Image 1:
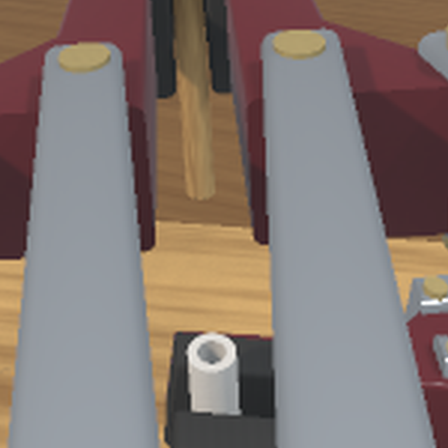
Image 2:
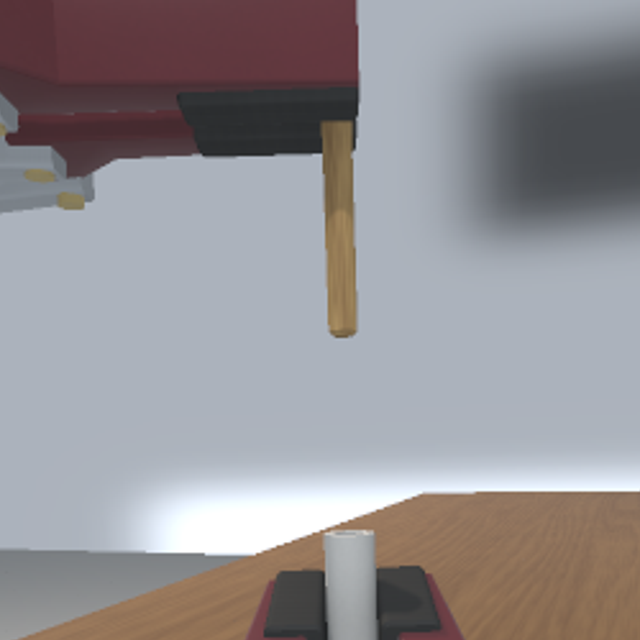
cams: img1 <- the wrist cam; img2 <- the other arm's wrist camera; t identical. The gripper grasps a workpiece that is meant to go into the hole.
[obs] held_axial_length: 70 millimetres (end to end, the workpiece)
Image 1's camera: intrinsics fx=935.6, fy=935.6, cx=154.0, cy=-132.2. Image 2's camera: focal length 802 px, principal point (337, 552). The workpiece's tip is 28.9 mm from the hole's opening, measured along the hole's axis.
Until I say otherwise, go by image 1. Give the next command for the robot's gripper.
It's lined up and straight, so slide it straight in.
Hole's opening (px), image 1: (211, 352)
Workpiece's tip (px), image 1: (201, 194)
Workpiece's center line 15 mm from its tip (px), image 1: (195, 105)
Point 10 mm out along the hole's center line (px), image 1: (208, 299)
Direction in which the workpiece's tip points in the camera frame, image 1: [0.07, 0.95, 0.29]
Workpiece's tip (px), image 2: (343, 336)
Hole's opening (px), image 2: (349, 533)
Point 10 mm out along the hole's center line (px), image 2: (347, 466)
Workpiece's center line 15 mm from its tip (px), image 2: (339, 229)
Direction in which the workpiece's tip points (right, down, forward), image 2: [0.03, 0.99, 0.13]
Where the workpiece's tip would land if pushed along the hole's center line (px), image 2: (349, 533)
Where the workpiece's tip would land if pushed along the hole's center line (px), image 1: (211, 352)
